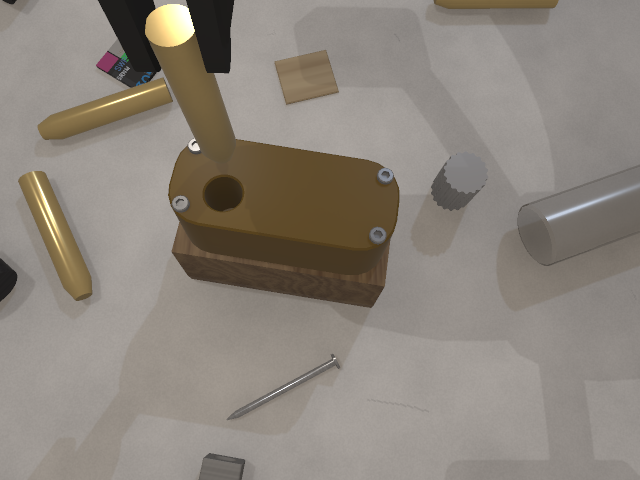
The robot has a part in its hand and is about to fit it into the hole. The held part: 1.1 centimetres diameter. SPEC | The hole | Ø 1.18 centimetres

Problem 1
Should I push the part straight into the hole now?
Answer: Not yet. Tilt the part's tail end 3.4° right, pivoting on its leading end. Move the part 2.9 mm left and 11.3 mm closer to the camera. Then slide it straight in.
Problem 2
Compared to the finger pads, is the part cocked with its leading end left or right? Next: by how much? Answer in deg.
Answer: 3.3° right
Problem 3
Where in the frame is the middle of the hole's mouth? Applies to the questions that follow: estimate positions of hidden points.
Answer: [223, 193]
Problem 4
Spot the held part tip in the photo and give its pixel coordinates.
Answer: [222, 153]
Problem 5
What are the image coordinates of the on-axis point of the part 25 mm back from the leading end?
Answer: [203, 108]
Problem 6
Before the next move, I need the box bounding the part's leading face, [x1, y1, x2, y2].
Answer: [211, 144, 232, 163]
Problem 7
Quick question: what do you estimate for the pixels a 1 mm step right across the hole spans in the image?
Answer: 3.3
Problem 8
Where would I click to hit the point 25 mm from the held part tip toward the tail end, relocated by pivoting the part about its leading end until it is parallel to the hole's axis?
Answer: [209, 107]
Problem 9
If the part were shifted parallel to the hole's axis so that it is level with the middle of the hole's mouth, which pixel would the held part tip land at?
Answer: [223, 159]
